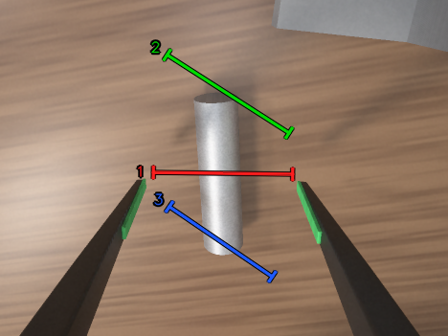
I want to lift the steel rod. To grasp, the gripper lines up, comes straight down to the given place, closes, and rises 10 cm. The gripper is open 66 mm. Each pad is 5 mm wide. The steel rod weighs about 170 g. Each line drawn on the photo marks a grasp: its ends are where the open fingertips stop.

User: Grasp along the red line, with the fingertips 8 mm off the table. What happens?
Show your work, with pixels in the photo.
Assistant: Open fingertips: [153, 172] and [292, 174]
Way in: clear.
The fingers overlap it by 12 mm from their tips.
Width at the pads: 19 mm
Once gripped, the pads press on it head-on.
Weight: about 170 g
Center of mass: [219, 174], 1 mm horizontally from the middle of where it's gripped
The pads can hold that.
Answer: It's held firmly, and lifts cleanly.
